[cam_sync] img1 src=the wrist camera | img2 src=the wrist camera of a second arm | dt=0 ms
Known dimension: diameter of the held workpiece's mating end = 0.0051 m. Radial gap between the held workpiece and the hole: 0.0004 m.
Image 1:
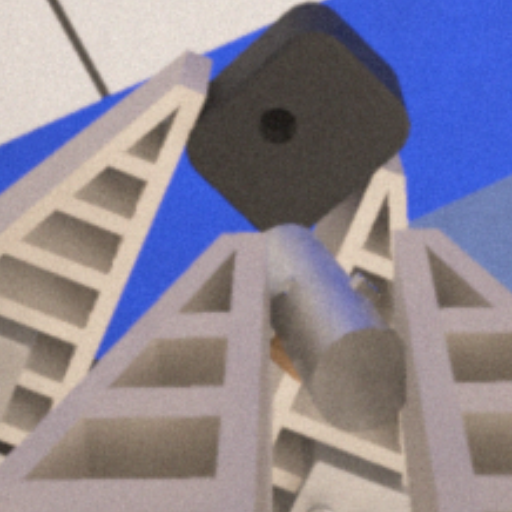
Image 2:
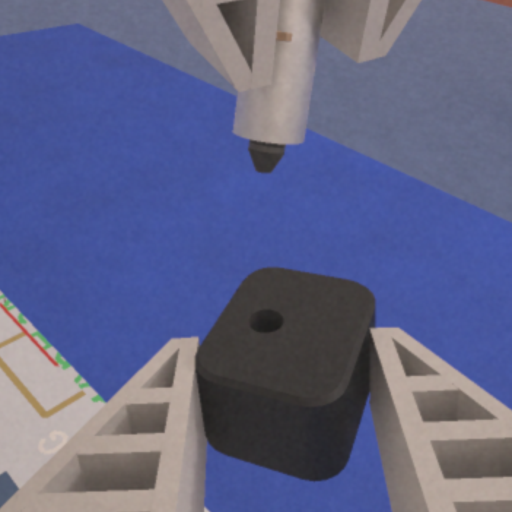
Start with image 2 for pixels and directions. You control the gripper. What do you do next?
Tilt the held workpiece's tail end 12° to the left and 13° toward the viewer, pivoting on its tip. Move the held workpiece 1.4 mm to the left and 3.1 mm away from the viewer. Then guide it straight in.
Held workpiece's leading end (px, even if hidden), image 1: x=274, y=249
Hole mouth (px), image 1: x=277, y=126
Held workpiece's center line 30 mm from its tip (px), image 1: x=359, y=373
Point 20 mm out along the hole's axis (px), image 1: x=274, y=188
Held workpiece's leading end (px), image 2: x=263, y=171
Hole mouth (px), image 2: x=266, y=320
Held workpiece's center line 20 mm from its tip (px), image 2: x=283, y=26
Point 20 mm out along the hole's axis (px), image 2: x=257, y=215
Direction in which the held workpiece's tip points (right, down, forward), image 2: [-0.12, 0.97, 0.21]
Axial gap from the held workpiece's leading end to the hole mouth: 28.9 mm
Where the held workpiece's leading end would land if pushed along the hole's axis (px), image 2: x=276, y=333
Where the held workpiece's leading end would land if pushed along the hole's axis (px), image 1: x=278, y=147
